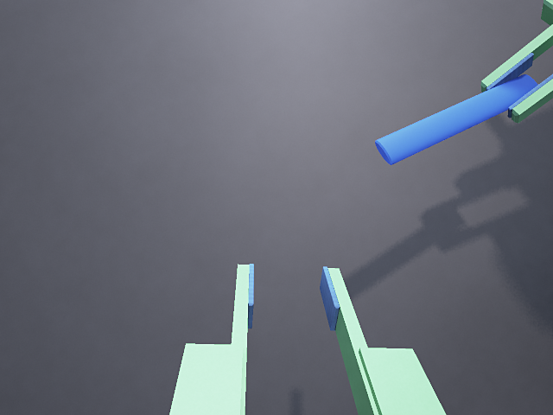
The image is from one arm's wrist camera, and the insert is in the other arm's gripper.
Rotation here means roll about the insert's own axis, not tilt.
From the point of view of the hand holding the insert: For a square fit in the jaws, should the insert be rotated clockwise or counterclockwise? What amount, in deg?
clockwise, 10°

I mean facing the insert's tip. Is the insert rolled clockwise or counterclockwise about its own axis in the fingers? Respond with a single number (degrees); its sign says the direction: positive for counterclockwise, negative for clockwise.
-10
